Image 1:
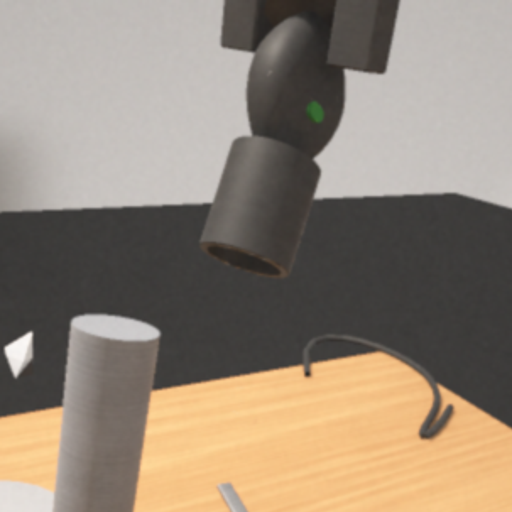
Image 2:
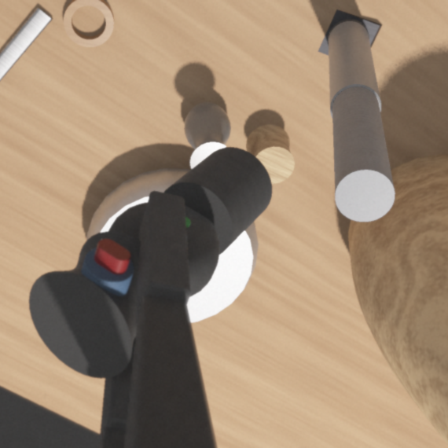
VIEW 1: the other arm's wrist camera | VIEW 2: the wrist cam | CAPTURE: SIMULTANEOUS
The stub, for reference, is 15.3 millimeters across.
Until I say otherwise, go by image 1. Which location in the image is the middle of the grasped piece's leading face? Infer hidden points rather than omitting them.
(244, 261)
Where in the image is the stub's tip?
(116, 327)
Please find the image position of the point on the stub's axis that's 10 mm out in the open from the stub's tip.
(123, 271)
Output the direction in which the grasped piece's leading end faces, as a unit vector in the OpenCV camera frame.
[-0.30, 0.95, -0.01]
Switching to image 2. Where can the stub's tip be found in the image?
(364, 196)
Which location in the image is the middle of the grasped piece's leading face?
(236, 183)
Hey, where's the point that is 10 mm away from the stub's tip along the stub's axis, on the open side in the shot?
(366, 213)
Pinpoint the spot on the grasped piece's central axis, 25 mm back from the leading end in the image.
(189, 226)
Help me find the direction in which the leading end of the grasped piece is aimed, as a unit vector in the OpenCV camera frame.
[0.51, -0.45, 0.73]
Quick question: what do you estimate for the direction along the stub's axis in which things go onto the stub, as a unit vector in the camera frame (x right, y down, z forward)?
[0.18, -0.49, 0.86]
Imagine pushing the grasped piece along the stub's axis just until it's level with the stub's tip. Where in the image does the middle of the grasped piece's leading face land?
(240, 163)
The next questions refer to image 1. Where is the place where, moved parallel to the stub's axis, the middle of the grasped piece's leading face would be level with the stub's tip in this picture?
(234, 316)
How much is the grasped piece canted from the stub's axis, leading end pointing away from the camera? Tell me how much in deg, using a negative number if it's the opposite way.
-18.8
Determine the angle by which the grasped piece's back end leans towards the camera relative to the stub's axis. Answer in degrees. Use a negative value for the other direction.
-18.8
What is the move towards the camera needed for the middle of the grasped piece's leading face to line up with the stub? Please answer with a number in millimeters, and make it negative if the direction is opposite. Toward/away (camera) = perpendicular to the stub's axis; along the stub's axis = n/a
25.6
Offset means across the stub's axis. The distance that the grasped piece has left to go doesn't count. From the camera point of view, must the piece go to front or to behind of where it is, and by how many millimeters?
To front, 25.6 mm
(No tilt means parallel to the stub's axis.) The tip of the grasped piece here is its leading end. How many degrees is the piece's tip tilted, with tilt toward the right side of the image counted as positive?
-8.7°
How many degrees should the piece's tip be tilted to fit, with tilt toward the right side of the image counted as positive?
8.7°
